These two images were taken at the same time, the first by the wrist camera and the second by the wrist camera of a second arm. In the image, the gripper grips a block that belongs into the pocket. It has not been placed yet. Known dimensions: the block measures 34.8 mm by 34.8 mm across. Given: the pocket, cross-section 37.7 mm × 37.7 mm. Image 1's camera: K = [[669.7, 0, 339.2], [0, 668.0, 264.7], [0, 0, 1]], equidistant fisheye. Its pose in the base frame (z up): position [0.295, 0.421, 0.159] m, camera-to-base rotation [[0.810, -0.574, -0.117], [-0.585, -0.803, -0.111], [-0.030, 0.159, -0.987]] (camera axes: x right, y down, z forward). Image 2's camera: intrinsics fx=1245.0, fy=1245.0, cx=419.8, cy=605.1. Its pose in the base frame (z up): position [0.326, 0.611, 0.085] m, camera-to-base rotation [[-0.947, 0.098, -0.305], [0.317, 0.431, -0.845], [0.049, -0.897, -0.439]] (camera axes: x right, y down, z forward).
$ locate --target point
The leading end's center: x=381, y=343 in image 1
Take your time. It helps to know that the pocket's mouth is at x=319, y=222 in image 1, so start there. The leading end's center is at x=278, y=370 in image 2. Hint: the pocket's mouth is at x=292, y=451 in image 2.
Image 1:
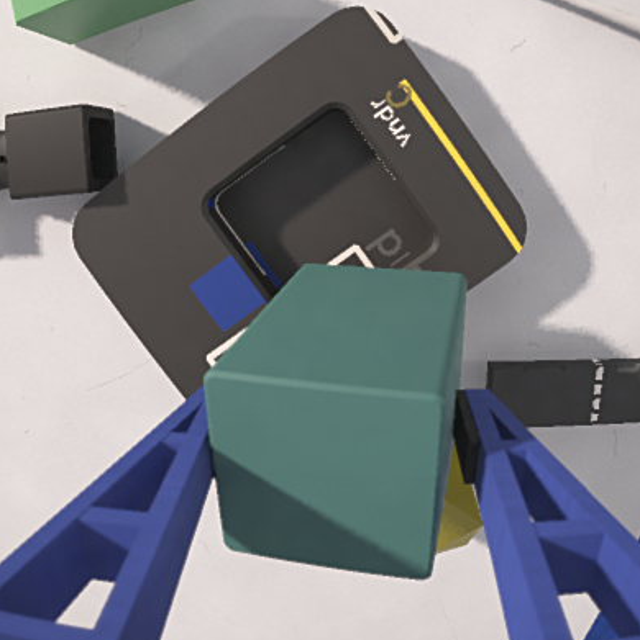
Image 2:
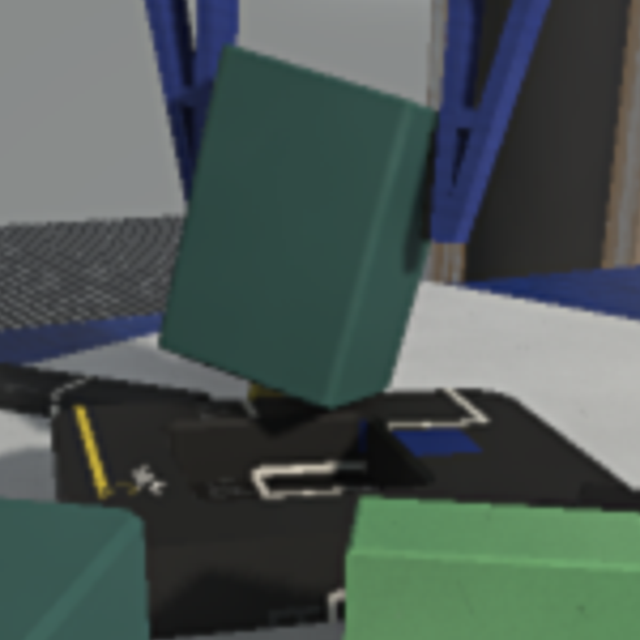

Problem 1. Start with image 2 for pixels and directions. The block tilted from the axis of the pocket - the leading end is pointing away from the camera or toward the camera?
toward

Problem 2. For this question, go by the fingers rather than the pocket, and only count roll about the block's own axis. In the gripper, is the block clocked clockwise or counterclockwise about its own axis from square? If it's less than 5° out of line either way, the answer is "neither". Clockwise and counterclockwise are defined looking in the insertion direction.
neither

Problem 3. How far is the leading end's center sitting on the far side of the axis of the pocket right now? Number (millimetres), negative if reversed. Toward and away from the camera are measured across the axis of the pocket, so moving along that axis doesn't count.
28.7

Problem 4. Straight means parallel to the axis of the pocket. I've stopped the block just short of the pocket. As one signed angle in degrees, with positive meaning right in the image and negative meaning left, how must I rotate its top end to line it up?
-14°
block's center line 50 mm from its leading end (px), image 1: x=323, y=481
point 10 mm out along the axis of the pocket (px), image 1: x=316, y=227
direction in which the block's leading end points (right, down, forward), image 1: [0.23, -0.31, 0.92]
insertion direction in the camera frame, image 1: [0.03, -0.16, 0.99]
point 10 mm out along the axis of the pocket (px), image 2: x=293, y=394
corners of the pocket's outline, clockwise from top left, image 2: x=164, y=423, x=368, y=412, x=434, y=483, x=199, y=499
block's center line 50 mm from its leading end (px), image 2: x=348, y=93
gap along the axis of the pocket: 5.9 mm
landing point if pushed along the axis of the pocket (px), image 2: x=278, y=401
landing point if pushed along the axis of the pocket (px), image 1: x=380, y=336
